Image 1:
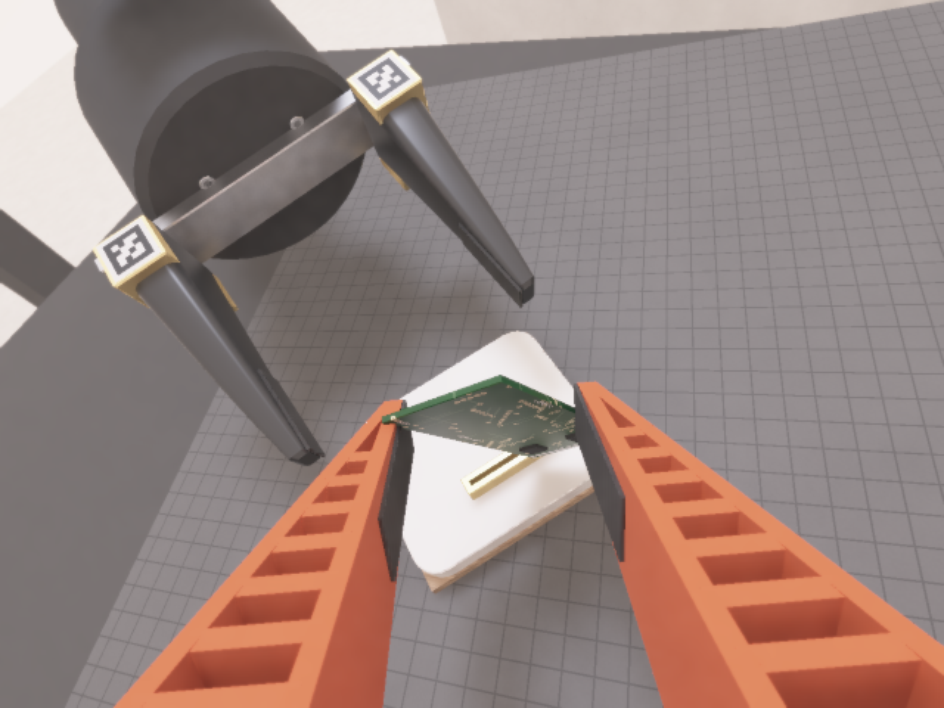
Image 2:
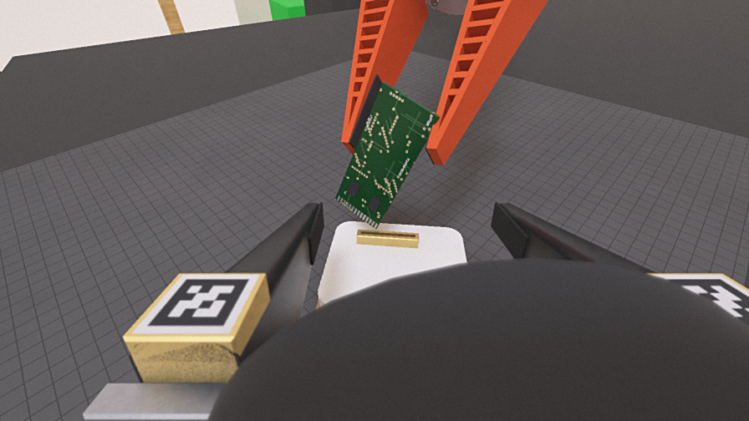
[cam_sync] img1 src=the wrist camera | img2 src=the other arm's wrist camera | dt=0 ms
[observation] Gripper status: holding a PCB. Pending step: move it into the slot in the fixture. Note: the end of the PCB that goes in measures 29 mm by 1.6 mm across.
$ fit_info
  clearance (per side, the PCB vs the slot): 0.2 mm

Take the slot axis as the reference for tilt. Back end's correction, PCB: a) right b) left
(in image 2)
b
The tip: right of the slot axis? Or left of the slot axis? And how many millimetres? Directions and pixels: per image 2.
Left, 17.5 mm
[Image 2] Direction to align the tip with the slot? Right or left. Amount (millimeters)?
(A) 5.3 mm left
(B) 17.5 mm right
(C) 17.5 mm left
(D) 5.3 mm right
B
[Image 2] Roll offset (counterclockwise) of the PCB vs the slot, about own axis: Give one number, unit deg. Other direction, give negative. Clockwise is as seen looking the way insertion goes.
-25
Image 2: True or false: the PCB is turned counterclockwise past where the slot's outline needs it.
False
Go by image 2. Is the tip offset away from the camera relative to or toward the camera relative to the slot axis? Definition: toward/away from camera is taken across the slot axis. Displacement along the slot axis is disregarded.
Away
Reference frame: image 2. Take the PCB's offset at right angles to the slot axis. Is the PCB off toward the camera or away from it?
away
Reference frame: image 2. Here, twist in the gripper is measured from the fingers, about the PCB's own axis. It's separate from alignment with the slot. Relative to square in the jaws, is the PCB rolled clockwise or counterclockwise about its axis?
Counterclockwise
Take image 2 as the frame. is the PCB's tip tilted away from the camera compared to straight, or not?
yes
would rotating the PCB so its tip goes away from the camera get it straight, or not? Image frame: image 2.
no
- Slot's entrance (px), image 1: (510, 458)
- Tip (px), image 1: (576, 444)
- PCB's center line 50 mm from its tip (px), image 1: (487, 416)
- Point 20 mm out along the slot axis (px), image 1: (497, 434)
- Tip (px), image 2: (355, 213)
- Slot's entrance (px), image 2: (387, 234)
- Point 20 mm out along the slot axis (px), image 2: (388, 204)
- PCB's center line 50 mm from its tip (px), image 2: (392, 136)
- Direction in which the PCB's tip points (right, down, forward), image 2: [-0.37, 0.70, 0.61]
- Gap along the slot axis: 5.2 mm
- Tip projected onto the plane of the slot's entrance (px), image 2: (355, 221)
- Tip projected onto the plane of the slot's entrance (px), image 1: (578, 450)
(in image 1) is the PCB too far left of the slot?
no
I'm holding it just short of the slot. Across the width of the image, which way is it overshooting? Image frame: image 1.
To the right.
